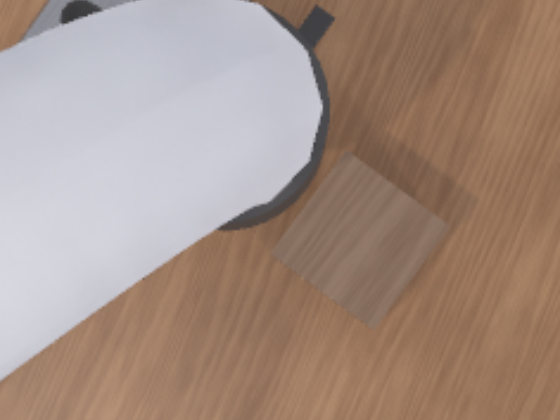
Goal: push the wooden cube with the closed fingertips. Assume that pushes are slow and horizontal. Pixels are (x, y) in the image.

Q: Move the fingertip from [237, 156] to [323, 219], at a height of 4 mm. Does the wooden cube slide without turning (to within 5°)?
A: Yes
